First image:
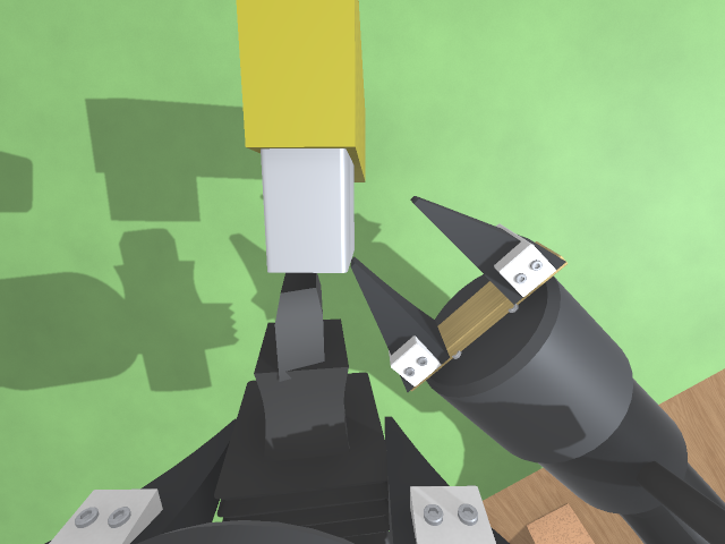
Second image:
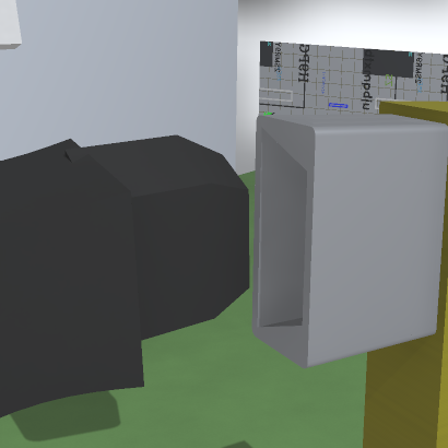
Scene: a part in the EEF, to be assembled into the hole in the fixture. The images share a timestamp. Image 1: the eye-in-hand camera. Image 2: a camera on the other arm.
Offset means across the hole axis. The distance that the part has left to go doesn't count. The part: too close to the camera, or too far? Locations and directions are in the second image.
Too far

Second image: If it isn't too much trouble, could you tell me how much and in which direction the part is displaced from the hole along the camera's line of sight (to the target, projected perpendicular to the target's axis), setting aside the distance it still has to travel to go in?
5.5 mm away from the camera

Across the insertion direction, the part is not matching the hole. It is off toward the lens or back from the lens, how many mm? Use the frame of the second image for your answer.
Back from the lens, 5.5 mm.

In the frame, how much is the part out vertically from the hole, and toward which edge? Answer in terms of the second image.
2.8 mm, toward the top edge

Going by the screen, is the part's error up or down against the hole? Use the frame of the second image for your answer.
The error is up on the screen.

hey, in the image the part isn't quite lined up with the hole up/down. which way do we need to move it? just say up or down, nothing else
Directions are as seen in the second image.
down

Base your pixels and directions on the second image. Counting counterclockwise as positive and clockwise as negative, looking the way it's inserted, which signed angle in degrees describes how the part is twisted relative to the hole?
-9°

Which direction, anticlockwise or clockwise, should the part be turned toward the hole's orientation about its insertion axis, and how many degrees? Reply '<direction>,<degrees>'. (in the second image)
anticlockwise,9

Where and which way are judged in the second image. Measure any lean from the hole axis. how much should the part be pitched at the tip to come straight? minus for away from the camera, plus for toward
-2°

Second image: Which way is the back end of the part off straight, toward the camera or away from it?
Away from the camera, by 2°.

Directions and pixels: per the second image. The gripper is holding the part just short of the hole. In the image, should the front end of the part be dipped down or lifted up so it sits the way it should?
down

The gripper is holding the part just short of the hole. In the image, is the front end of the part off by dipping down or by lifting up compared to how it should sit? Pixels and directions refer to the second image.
up
